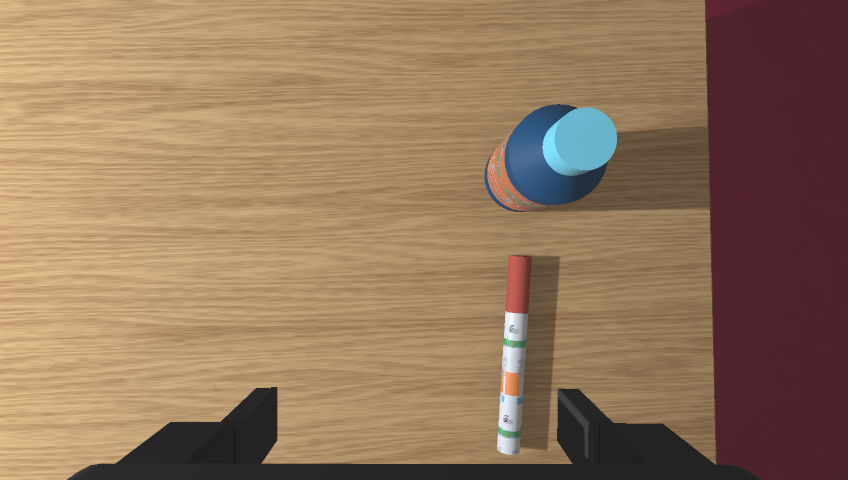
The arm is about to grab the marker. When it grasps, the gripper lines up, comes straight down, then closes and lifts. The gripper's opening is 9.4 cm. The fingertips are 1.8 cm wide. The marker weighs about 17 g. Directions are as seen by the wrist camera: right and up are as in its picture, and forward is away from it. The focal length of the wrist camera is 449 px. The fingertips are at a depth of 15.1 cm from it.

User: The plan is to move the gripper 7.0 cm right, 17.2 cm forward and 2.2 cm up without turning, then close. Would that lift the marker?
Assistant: Yes.

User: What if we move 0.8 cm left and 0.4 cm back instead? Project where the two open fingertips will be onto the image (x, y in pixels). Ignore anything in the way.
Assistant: [250, 418] and [536, 418]

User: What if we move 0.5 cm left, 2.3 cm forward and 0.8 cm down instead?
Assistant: [283, 411] and [525, 411]
